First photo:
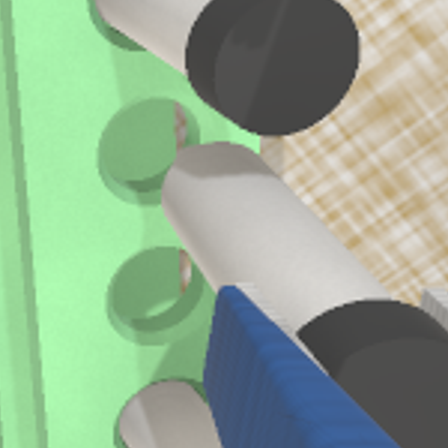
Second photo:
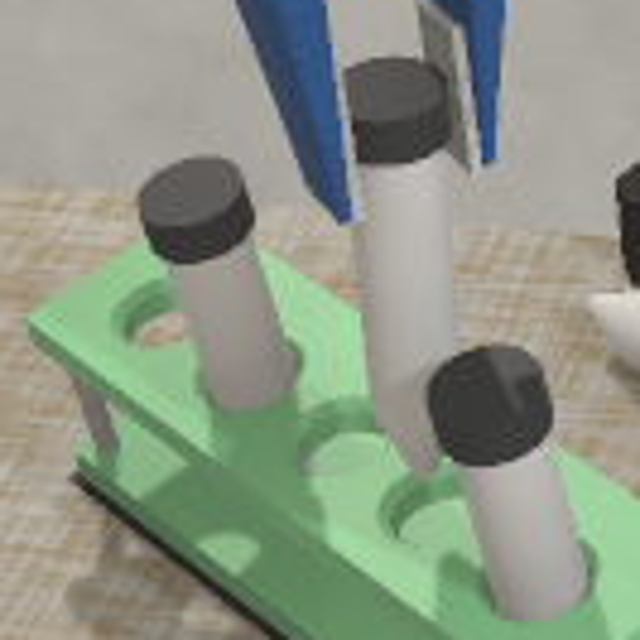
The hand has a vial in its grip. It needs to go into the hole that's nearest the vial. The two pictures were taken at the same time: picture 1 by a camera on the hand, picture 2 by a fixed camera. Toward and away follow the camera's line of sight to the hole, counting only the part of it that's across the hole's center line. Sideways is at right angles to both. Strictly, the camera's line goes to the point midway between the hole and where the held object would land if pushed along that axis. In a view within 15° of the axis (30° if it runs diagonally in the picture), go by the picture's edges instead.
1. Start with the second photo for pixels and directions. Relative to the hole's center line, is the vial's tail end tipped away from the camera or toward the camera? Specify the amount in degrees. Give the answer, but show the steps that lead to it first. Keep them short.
If it were straight, the vial would be seen about 49° from end-on
It's seen about 52° from end-on
Its tail end leans 52 - 49 = 3° away from the camera, so its tip points toward the camera
So: Away, 3°

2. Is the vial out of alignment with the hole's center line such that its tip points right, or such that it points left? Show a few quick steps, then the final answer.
Tip at (424, 471)
50 mm back along its center line: (402, 246)
If it were straight, that would be at (361, 264)
The difference has a component of 44.7 px right
At about 5.69 px/mm, that's 44.7 / 5.69 = 7.9 mm
Its tail end leans asin(7.9 / 50) = 9° that way, so its tip points left
So: Left

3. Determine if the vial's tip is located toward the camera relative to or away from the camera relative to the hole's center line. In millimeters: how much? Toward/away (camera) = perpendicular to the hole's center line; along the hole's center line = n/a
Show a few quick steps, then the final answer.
The second photo: tip at (424, 471), hole at (436, 504)
The first photo: tip at (188, 158), hole at (156, 149)
Let g be the gap along the axis, d the offset away from the second photo's camera, and s the offset to the right in the second photo
s ≈ -0.3 mm
In the second photo it looks 6.2 mm out along the axis: 0.75 g + 0.66 d = 6.2
In the first photo it looks -2.4 mm across the axis (down is positive): 0.93 d + 0.36 s = -2.4
Solving: g = 10.4 mm, d = -2.5 mm
So: Toward, 2.5 mm

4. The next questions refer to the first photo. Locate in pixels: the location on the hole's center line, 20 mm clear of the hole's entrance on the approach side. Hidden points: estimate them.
(206, 191)

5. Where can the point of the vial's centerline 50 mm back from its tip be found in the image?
(291, 287)

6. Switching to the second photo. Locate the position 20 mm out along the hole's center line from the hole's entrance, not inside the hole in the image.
(412, 424)

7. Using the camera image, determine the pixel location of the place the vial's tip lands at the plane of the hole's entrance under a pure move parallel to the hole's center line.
(437, 513)

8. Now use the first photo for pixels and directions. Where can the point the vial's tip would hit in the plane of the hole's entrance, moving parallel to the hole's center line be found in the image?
(163, 137)

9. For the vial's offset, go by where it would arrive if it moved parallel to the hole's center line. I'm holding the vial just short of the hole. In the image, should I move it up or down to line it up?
down
